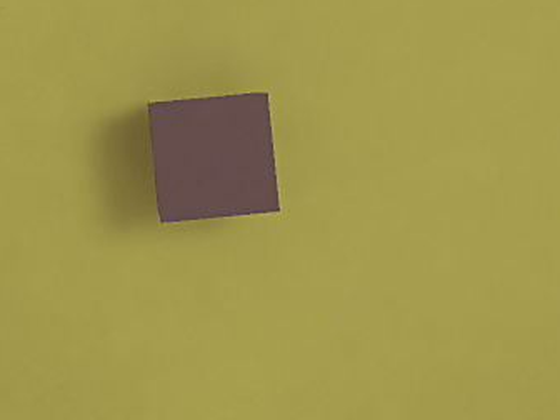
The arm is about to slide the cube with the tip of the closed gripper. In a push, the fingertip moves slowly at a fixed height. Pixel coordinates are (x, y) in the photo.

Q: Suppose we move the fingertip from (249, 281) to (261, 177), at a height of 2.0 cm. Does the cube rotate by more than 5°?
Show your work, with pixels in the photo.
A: In the photo, it goes mostly up.
The center of mass is at (210, 154).
The push's line passes right of the center of mass.
Pushing up, right of the center of mass, turns it counterclockwise.
Answer: Yes
